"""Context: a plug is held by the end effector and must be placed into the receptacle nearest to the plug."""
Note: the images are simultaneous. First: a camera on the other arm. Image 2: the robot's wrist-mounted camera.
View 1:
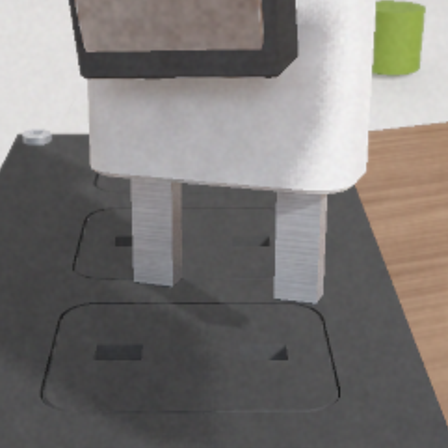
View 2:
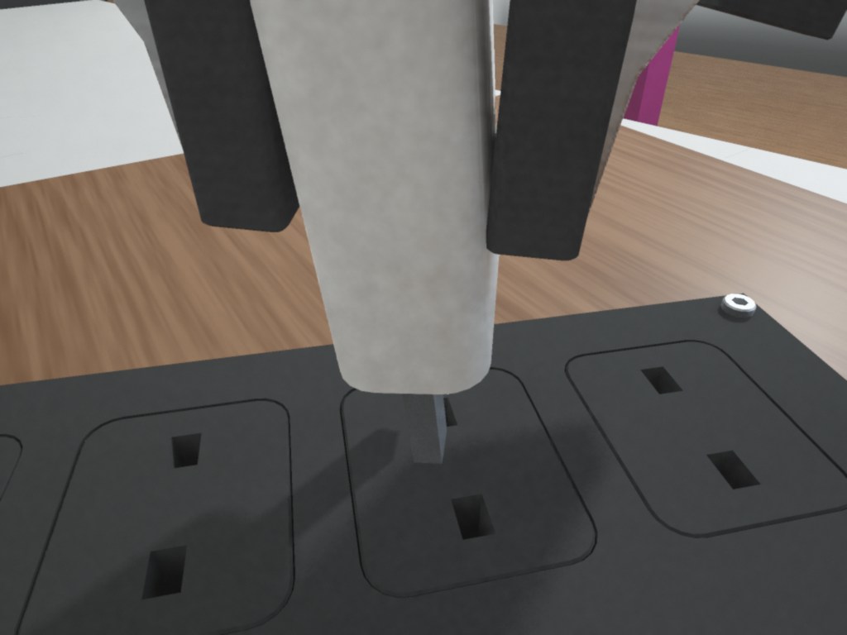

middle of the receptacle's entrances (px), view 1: (191, 352)
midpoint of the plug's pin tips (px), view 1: (226, 291)
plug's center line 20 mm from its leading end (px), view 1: (227, 157)
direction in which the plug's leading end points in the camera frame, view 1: [0.00, 0.93, 0.38]
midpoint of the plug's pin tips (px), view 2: (439, 394)
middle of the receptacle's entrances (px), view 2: (454, 459)
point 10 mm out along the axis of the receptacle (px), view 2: (456, 415)
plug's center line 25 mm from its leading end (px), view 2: (424, 260)
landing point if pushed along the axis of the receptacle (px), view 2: (439, 437)
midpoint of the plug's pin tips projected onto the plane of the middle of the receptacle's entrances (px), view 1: (226, 347)
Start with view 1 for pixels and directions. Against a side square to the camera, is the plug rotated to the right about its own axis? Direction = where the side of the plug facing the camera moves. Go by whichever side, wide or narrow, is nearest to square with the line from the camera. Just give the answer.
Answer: no
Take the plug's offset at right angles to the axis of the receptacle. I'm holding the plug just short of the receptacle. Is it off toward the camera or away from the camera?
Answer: It's off away from the camera.
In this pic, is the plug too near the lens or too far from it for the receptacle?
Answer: Too far
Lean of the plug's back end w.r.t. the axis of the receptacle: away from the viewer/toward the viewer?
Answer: away
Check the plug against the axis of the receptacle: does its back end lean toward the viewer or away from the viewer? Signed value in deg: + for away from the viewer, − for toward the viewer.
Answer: 6
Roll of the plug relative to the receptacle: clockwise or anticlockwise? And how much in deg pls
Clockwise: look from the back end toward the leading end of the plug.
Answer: clockwise, 20°
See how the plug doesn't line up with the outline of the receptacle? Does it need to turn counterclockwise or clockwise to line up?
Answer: counterclockwise
